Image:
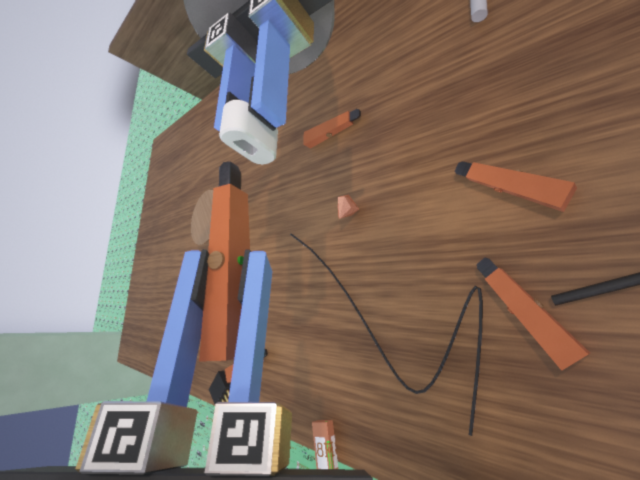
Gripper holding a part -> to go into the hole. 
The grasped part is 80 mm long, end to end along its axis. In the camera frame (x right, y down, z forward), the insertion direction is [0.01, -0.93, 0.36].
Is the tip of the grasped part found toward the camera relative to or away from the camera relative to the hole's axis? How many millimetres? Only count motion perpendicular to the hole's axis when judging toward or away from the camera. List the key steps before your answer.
Tip at [231, 165], hole at [246, 147]
Gap along the axis ≈ 14.1 mm
Pushed straight in, it lands at [235, 138]
Its miss has a component of 6.2 px toward the camera
Scale that way ≈ 1.31 px/mm
Offset = 6.2 / 1.31 = 4.7 mm
Answer: Toward, 4.7 mm

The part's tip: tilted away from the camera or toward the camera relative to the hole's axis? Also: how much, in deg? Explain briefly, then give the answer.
Tip at [231, 165]
50 mm back along its center line: [229, 278]
If it were straight, that would be at [217, 276]
The difference has a component of 2.0 px away from the camera
At about 0.61 px/mm, that's 2.0 / 0.61 = 3.3 mm
Its back end leans asin(3.3 / 50) = 4° that way, so its tip points toward the camera
Answer: Toward, 4°

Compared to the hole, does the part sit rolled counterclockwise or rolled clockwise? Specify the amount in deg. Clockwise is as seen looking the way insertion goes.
Clockwise, 10°

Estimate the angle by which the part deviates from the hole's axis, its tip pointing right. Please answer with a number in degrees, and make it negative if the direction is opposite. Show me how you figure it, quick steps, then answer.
Tip at [231, 165]
50 mm back along its center line: [229, 278]
If it were straight, that would be at [217, 276]
The difference has a component of 11.9 px right
At about 2.67 px/mm, that's 11.9 / 2.67 = 4.5 mm
Its back end leans asin(4.5 / 50) = 5° that way, so its tip points left
Answer: -5
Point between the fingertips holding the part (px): [231, 259]
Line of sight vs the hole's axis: 55°
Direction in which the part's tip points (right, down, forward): [-0.06, -0.96, 0.27]
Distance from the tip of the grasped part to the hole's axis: 7.3 mm
